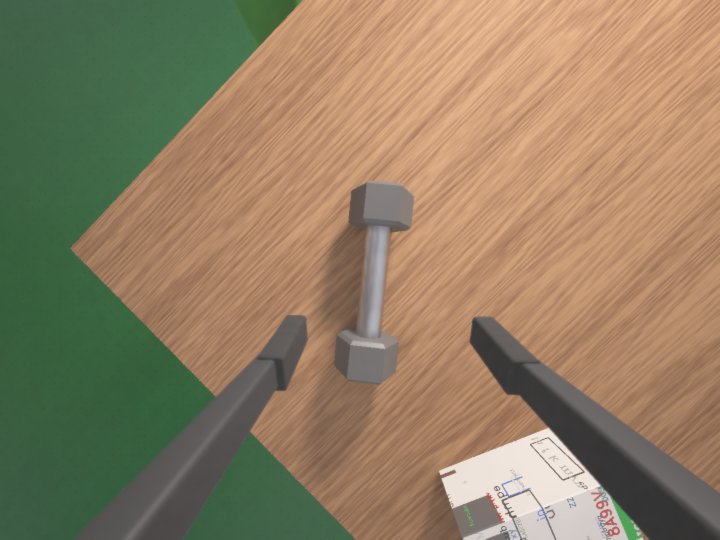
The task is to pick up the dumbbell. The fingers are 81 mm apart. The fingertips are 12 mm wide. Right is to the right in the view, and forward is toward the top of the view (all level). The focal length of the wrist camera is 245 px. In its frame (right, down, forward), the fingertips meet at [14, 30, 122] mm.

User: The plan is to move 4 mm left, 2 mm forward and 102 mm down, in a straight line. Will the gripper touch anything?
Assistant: No

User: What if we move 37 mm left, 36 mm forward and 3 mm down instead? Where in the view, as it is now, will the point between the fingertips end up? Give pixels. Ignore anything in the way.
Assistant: [315, 256]

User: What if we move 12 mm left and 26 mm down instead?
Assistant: [365, 318]
